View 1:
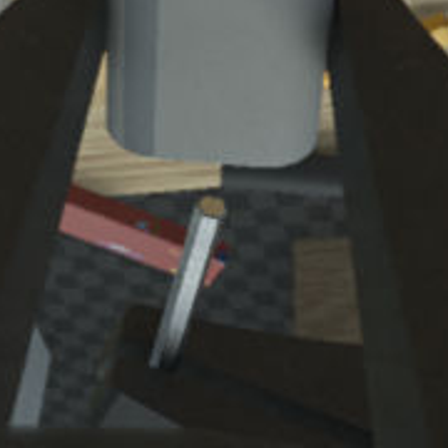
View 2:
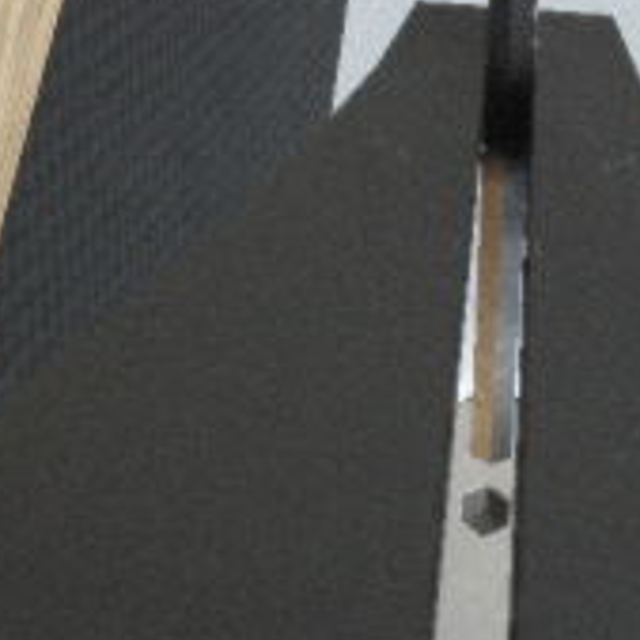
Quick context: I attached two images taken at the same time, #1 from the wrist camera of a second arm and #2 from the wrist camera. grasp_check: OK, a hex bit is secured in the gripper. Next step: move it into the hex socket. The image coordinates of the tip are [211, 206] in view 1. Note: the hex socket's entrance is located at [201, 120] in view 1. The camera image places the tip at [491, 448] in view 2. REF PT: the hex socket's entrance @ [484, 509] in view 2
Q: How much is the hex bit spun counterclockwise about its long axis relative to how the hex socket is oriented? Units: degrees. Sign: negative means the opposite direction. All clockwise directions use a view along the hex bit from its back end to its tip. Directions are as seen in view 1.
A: 3
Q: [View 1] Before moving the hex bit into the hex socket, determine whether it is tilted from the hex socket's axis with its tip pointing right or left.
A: Right
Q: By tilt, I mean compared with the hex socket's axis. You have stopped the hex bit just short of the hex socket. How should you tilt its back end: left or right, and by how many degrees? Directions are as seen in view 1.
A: Right, 10°
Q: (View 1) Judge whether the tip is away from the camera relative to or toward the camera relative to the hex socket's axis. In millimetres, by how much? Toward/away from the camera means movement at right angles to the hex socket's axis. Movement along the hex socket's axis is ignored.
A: Toward, 0.2 mm
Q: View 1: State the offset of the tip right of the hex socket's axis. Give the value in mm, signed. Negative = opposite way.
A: 1.6
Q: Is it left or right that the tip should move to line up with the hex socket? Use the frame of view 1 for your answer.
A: Left
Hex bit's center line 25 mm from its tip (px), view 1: [165, 359]
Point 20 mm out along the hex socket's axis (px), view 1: [193, 264]
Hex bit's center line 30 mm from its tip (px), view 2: [507, 109]
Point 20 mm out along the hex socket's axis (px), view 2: [495, 355]
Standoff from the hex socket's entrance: 11.2 mm
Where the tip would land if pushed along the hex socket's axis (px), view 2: [485, 529]
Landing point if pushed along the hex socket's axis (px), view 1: [217, 122]
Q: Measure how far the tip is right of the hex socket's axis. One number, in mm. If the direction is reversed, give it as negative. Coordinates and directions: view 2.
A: 0.2
